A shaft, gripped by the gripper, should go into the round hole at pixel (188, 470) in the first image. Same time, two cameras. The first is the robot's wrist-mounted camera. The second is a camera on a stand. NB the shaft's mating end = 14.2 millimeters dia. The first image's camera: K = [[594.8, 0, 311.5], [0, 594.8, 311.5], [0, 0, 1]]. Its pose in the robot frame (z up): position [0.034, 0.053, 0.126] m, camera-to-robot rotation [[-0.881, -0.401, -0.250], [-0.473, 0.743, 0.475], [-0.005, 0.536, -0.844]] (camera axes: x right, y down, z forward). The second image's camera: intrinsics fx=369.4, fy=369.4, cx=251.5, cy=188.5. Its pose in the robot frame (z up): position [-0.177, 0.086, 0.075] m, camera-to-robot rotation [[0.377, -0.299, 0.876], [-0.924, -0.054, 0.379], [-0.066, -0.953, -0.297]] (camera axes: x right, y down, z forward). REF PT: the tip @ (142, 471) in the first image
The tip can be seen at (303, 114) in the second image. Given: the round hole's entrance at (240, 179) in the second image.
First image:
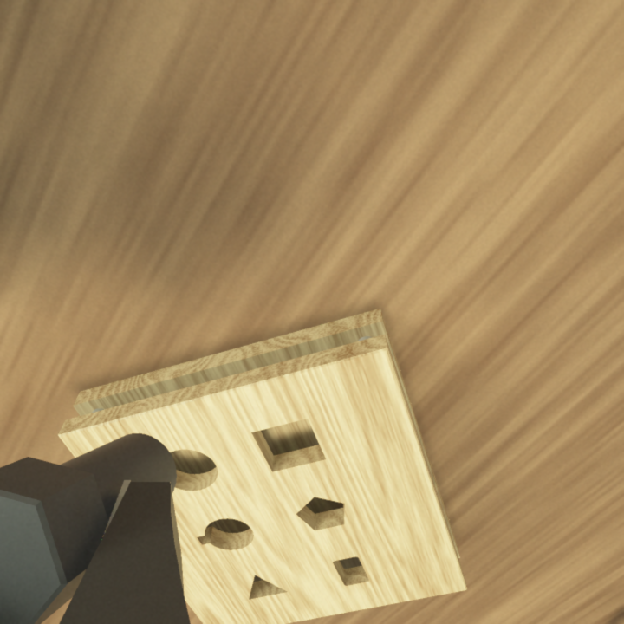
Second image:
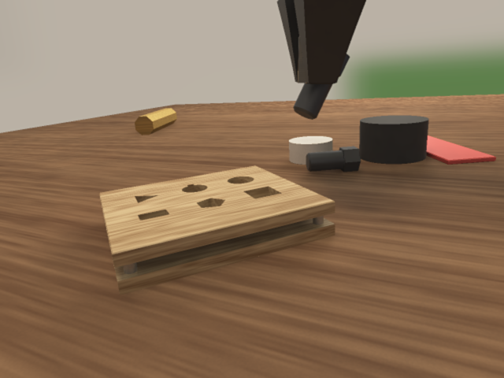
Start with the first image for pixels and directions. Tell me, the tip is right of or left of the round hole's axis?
left
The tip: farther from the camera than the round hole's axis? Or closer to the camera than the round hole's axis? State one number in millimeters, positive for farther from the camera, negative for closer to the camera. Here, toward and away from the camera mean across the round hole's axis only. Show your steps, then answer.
The first image: tip at (142, 471), round hole at (188, 470)
The second image: tip at (303, 114), round hole at (240, 179)
Let g be the gap along the axis, d the offset away from the first image's camera, and s the offset to the right in the first image
s ≈ -9.2 mm
In the first image it looks 1.6 mm out along the axis: 0.75 g + 0.66 d + 0.02 s = 1.6
In the second image it looks 37.2 mm across the axis (right is positive): -0.97 d - 0.25 s = 37.2
Solving: g = 34.0 mm, d = -36.0 mm
Final answer: -36.0
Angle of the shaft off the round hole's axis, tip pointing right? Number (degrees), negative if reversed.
19
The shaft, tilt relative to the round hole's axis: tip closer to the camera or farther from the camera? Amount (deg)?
farther, 27°
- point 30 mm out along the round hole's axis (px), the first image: (163, 575)
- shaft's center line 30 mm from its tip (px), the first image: (32, 537)
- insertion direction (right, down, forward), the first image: [0.00, -0.54, 0.84]
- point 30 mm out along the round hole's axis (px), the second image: (236, 127)
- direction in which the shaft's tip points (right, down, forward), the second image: [-0.43, 0.90, 0.03]
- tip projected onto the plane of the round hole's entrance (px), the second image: (305, 175)
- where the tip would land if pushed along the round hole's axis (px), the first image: (179, 356)
